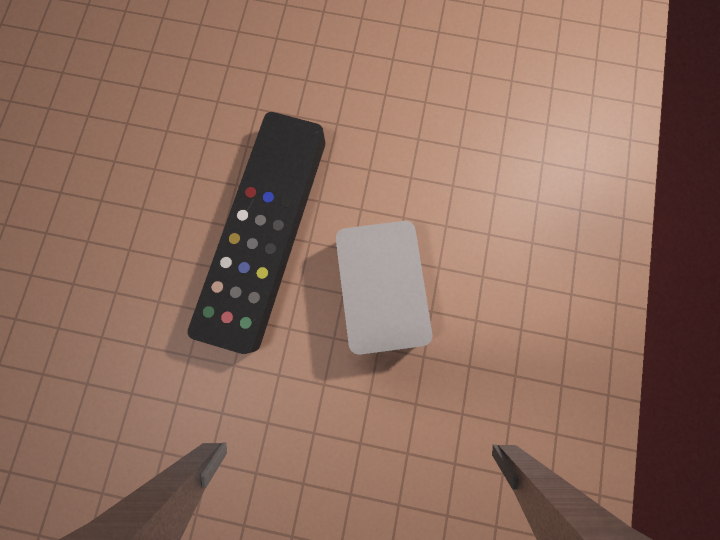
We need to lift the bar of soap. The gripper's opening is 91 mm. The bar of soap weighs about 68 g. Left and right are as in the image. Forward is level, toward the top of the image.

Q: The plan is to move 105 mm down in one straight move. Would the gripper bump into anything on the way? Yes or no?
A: Yes

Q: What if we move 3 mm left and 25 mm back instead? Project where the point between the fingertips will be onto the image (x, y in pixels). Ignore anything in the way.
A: (350, 529)

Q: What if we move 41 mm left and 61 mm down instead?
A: (280, 405)
